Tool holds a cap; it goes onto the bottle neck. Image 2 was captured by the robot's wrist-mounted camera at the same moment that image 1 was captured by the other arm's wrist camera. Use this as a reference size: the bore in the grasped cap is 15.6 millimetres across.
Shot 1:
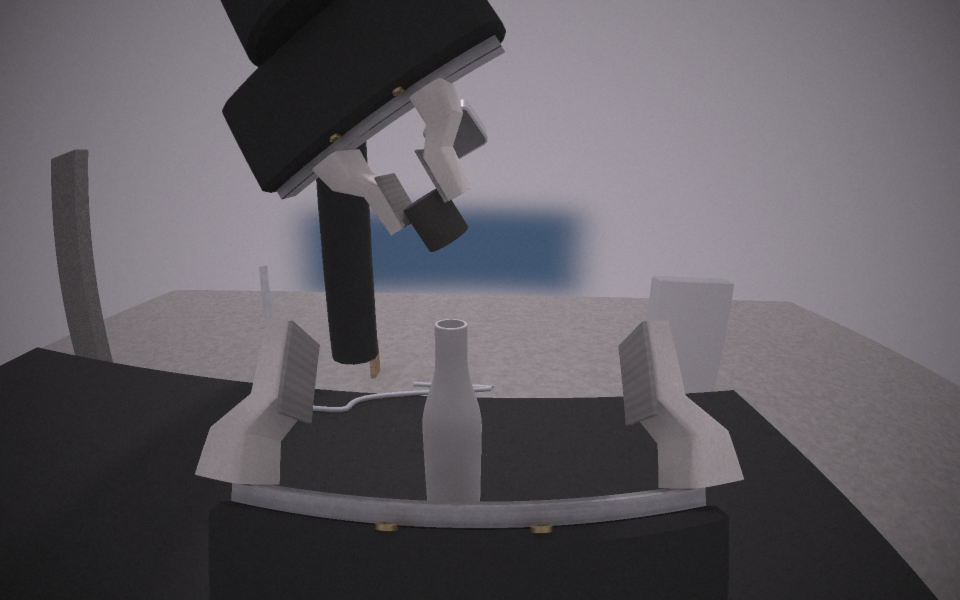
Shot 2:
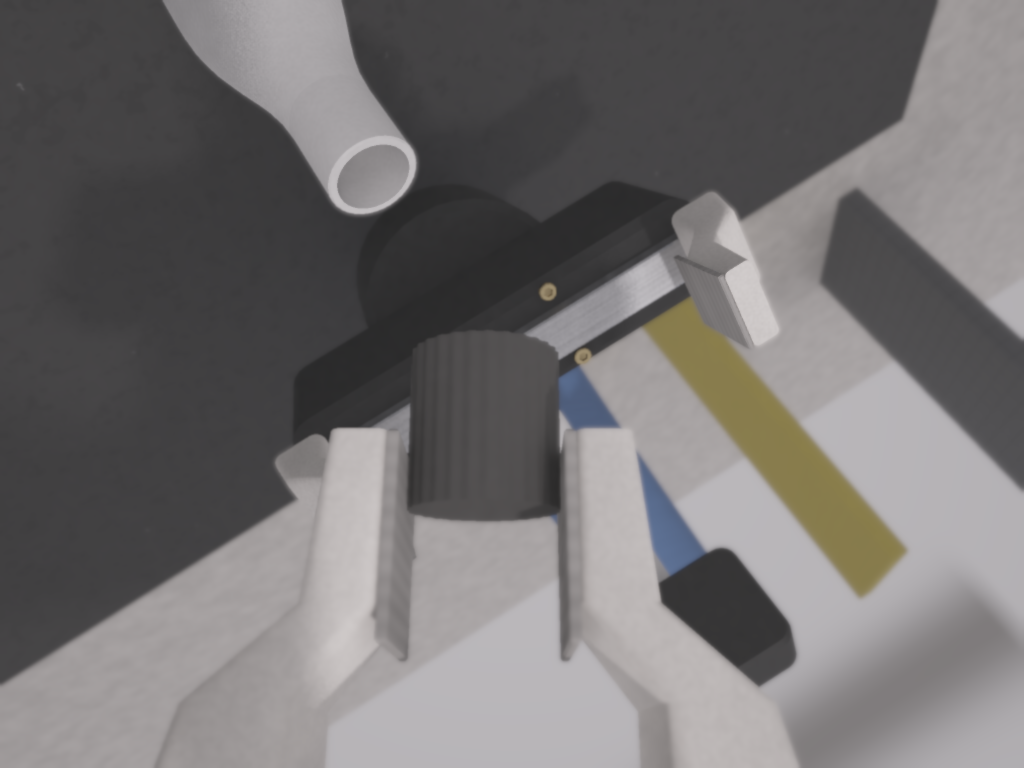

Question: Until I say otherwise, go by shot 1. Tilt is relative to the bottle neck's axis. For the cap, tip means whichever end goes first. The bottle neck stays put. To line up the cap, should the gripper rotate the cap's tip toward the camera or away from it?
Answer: Rotate the tip 6° toward the camera.
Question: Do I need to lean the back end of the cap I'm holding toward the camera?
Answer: No.
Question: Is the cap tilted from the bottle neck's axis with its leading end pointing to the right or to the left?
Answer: Right
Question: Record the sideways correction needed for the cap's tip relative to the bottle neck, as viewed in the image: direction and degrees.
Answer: Left, 32°
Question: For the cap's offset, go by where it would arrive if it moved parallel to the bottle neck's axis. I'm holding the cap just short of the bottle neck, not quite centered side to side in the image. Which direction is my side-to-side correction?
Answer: Rightward.
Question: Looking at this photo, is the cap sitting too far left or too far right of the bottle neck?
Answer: It's sitting too far left.
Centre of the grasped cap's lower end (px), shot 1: (449, 239)
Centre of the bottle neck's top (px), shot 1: (451, 323)
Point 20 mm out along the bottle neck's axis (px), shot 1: (450, 280)
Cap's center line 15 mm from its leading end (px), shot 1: (430, 210)
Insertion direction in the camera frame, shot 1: [-0.02, 0.97, 0.26]
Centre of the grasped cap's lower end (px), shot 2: (485, 356)
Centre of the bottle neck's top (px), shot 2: (373, 177)
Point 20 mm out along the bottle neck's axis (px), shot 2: (430, 262)
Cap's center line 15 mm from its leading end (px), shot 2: (484, 463)
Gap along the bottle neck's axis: 38.6 mm
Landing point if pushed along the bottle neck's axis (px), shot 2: (369, 180)
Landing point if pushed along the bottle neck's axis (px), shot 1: (449, 323)
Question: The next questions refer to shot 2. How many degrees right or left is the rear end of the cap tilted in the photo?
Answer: 32° left.
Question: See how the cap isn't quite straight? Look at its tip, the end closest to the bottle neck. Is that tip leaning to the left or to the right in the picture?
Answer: Right
